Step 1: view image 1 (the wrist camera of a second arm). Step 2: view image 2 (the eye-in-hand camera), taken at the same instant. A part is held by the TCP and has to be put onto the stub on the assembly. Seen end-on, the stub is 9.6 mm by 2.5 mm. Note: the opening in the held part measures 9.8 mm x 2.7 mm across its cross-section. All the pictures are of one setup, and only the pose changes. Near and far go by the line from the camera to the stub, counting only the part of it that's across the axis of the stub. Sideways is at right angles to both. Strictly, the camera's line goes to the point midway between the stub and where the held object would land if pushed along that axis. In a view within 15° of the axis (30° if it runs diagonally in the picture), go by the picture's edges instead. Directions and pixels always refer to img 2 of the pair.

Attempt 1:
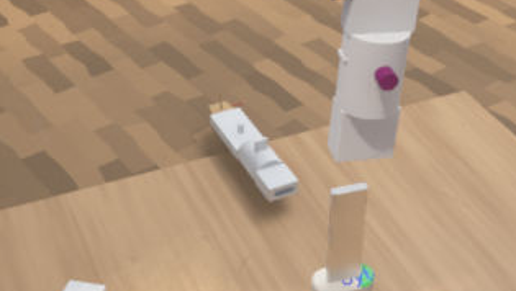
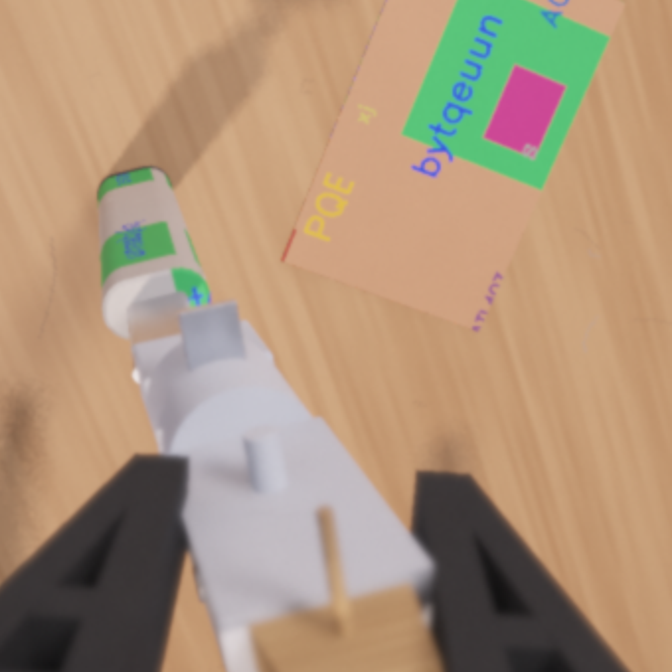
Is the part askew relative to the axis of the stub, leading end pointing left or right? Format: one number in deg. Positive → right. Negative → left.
-4
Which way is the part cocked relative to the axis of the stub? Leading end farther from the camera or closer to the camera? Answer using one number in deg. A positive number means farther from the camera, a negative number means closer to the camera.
+1
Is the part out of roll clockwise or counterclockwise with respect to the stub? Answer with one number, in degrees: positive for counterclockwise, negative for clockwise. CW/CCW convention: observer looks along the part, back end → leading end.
-3
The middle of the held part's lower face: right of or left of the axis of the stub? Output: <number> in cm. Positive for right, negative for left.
+0.33
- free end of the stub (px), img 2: (169, 367)

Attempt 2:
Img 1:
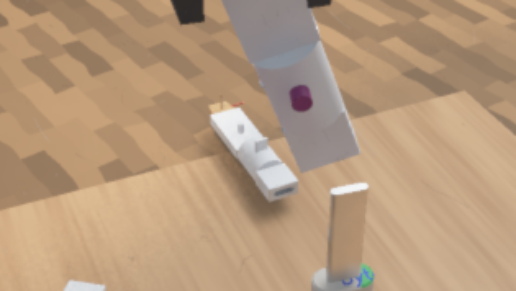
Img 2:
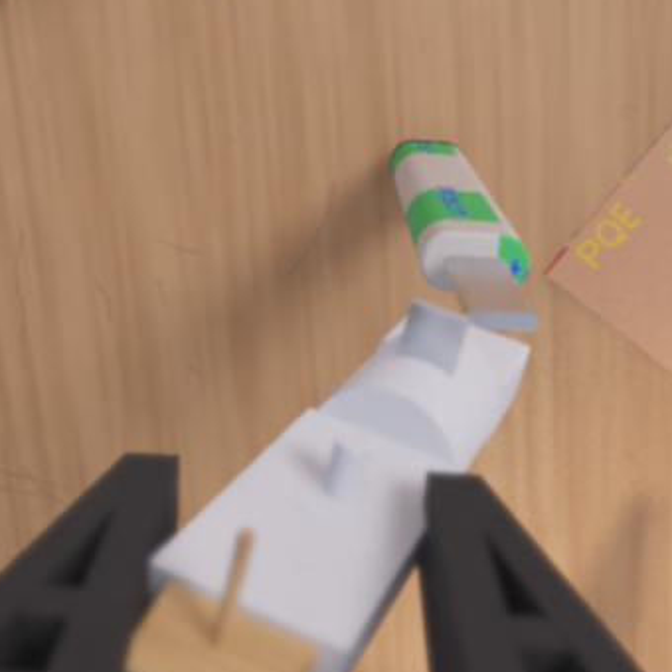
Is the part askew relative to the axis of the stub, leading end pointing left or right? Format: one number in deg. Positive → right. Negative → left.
+19
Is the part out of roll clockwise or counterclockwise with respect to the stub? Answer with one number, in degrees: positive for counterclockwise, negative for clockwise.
-11
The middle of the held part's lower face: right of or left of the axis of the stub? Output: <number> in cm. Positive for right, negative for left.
-0.57
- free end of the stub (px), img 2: (501, 321)
